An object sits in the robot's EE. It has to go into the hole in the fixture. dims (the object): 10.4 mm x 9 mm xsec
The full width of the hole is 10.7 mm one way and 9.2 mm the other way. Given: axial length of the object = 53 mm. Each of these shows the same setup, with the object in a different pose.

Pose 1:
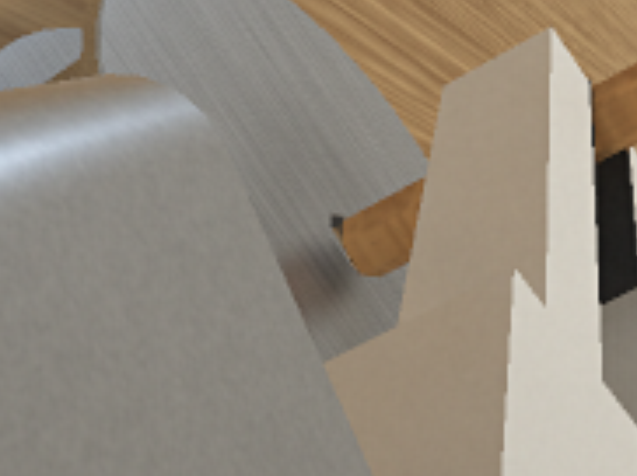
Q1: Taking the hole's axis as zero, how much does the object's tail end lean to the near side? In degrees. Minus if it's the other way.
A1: 2
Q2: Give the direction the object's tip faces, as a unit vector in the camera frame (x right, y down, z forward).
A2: [-0.85, 0.46, 0.24]

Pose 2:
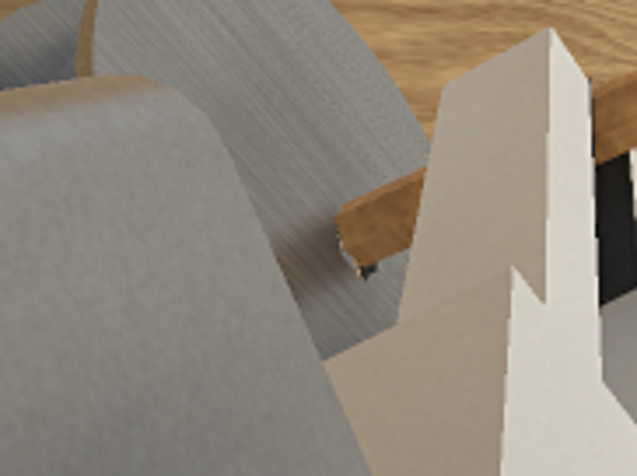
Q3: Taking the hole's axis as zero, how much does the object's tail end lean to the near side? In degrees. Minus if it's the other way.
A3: 0
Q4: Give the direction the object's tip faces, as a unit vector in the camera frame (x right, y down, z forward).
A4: [-0.88, 0.41, 0.25]

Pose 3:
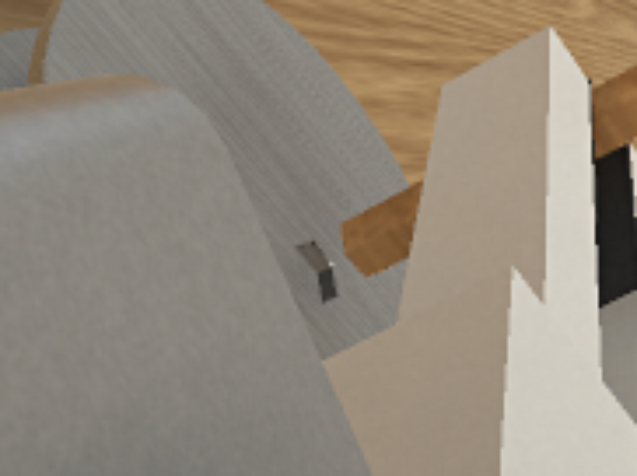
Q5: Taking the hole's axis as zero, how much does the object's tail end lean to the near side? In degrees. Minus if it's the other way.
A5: 0
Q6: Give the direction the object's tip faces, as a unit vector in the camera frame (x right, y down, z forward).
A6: [-0.85, 0.46, 0.24]

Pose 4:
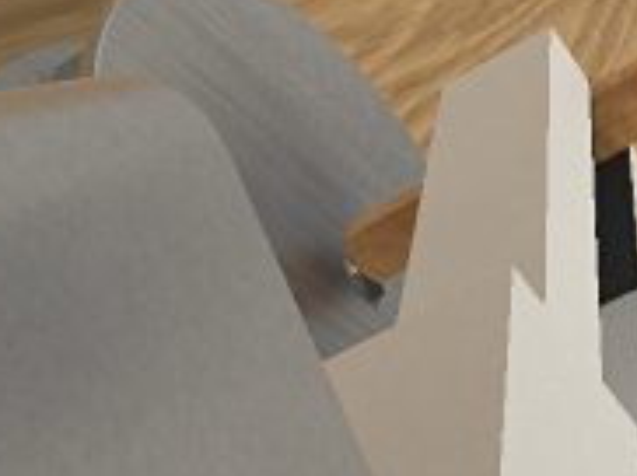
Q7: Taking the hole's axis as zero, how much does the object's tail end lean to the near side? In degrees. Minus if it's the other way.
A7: 1
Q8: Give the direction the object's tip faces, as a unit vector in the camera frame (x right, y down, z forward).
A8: [-0.84, 0.48, 0.25]

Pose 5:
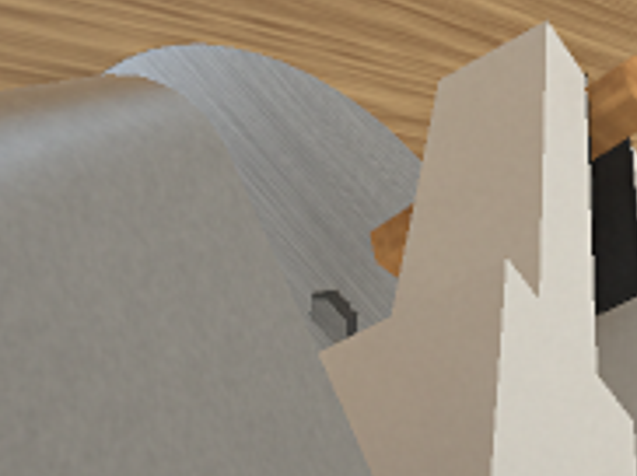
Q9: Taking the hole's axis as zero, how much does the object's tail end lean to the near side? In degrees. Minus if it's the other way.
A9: 4
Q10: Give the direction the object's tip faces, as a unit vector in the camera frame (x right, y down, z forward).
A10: [-0.73, 0.49, 0.47]

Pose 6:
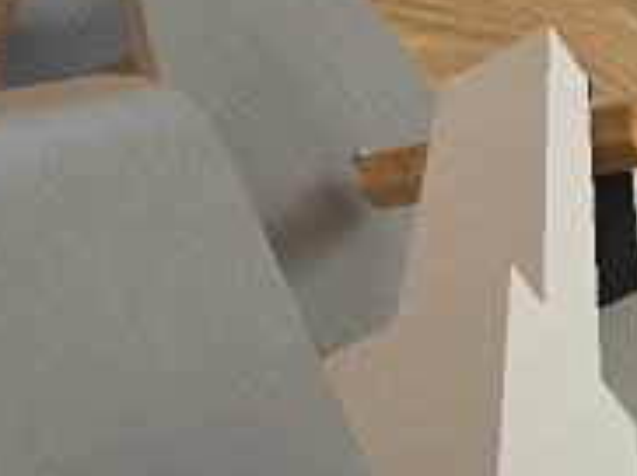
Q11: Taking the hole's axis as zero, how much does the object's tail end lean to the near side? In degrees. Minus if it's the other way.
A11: 24
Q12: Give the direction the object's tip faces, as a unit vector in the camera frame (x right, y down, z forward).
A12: [-0.79, 0.17, 0.58]
